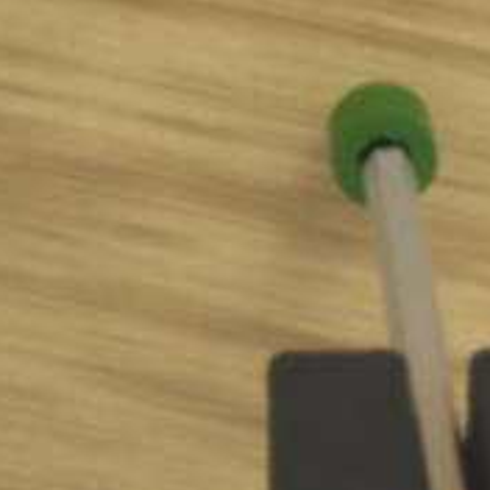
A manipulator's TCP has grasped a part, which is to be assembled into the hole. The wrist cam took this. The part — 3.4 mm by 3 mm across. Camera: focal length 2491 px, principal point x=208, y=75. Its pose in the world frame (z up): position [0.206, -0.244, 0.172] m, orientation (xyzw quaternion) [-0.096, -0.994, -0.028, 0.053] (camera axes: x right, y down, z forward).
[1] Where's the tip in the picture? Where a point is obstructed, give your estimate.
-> x=387, y=166
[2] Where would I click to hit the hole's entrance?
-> x=384, y=162
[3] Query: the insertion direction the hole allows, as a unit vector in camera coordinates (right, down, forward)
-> [-0.01, -0.44, 0.90]
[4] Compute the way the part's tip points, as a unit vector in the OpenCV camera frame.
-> [-0.04, -0.54, 0.84]
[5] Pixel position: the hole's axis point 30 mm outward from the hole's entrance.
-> x=423, y=408
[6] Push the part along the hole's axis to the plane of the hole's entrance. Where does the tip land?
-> x=385, y=154
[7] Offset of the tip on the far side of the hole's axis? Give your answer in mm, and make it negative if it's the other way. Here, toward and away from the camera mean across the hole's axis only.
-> -0.6
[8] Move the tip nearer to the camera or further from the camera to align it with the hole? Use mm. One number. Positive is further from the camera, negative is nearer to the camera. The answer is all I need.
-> 0.6
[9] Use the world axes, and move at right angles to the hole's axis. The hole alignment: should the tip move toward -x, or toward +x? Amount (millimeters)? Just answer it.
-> 0.1 mm +x
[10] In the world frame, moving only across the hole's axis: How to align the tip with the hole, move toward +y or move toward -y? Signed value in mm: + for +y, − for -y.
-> 0.5
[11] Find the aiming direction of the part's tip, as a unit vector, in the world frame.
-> [-0.15, -0.48, -0.86]
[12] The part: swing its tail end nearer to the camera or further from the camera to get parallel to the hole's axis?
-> nearer
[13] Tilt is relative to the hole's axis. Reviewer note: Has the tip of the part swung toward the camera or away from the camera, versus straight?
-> The tip has swung 7° toward the camera.
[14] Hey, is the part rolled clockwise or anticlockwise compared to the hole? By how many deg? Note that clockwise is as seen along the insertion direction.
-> 15° anticlockwise
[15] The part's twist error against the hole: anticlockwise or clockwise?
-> The twist error is anticlockwise.
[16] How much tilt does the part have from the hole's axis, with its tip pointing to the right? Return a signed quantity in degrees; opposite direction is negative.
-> 0
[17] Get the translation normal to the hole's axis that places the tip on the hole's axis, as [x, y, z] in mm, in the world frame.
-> [0.1, 0.5, -0.2]
